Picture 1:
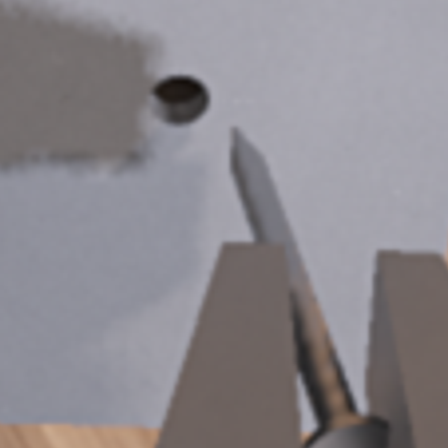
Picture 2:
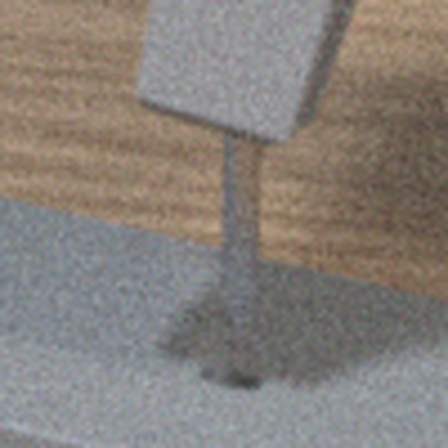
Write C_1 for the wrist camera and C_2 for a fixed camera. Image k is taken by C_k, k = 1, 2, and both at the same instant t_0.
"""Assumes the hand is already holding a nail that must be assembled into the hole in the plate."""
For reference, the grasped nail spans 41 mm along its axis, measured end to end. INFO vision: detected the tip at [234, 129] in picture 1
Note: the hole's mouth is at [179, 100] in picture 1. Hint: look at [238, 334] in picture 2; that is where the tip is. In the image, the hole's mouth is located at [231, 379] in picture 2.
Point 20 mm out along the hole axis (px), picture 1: [196, 217]
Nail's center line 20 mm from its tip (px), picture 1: [285, 271]
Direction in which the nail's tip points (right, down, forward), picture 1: [-0.14, -0.52, 0.85]
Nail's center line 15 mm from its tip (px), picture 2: [241, 195]
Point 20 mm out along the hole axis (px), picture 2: [261, 192]
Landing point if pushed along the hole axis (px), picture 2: [228, 394]
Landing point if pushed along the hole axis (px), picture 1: [228, 94]

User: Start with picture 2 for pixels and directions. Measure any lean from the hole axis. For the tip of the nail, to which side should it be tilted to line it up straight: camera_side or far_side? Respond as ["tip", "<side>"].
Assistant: ["tip", "camera_side"]

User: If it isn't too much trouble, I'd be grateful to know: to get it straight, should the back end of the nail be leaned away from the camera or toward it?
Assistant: Away

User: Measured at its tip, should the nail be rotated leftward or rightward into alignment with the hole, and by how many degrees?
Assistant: Leftward, 7°

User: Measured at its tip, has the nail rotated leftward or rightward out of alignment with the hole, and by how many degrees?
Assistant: Rightward, 7°

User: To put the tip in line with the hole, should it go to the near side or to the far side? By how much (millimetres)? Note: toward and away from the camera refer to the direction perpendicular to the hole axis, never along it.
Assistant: Far side, 5.2 mm

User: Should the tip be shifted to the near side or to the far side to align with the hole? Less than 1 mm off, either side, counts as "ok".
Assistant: Far side

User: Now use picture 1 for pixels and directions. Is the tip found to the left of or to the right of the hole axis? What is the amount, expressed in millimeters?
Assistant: Right, 5.1 mm

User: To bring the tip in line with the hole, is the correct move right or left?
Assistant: Left
